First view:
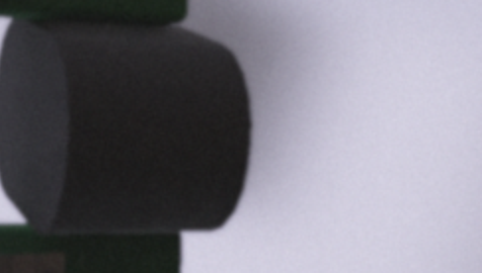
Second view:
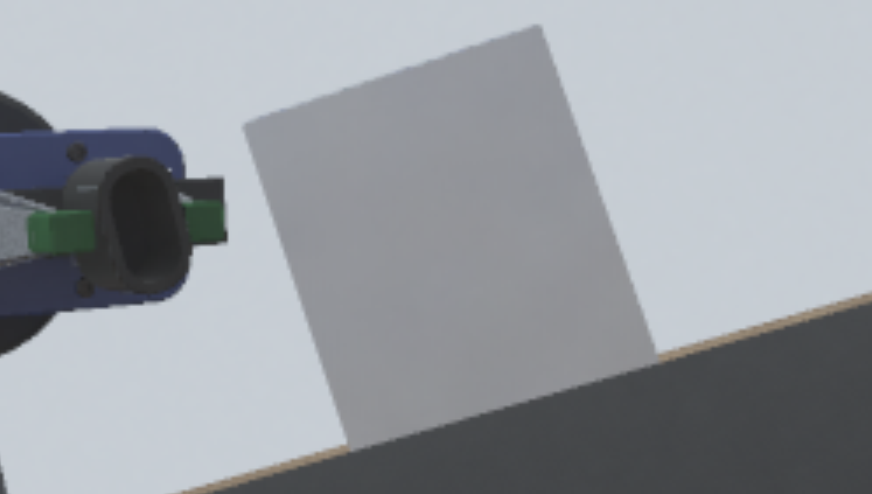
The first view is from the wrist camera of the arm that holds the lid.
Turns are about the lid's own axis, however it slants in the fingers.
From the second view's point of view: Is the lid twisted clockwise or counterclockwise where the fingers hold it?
counterclockwise
